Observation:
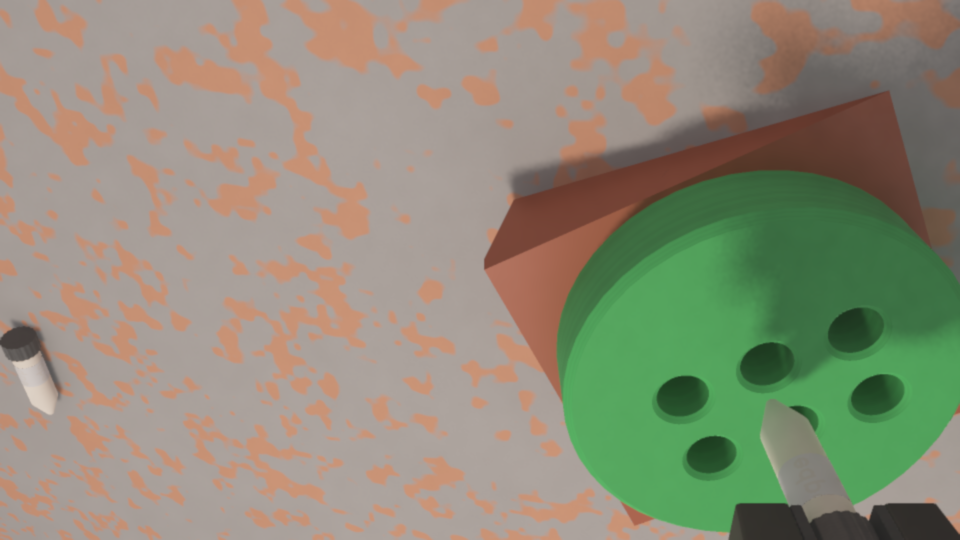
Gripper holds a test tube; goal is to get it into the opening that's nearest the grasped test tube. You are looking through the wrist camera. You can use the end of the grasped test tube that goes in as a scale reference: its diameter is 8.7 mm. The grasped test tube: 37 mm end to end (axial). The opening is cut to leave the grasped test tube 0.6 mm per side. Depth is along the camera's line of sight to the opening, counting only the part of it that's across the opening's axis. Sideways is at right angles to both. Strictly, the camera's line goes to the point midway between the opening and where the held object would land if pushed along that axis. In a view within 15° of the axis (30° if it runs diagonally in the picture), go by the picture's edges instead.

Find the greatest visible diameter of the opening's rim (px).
56

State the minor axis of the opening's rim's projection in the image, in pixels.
42

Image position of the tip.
(771,403)

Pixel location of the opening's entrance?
(768,367)

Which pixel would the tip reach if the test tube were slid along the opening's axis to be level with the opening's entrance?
(763,386)

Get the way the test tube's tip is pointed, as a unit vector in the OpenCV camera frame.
[0.00, -0.50, 0.86]

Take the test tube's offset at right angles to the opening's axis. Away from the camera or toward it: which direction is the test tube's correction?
Toward the camera.

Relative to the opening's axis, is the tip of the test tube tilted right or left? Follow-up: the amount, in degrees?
0°

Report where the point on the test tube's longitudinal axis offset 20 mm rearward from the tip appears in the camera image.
(809,482)

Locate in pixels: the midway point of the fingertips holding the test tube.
(830,525)

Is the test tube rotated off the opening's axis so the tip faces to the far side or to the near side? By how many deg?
0°

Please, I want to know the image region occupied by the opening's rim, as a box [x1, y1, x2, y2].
[741, 345, 795, 388]

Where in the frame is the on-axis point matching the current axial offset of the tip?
(777,384)

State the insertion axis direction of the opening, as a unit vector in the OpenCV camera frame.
[0.00, -0.50, 0.86]
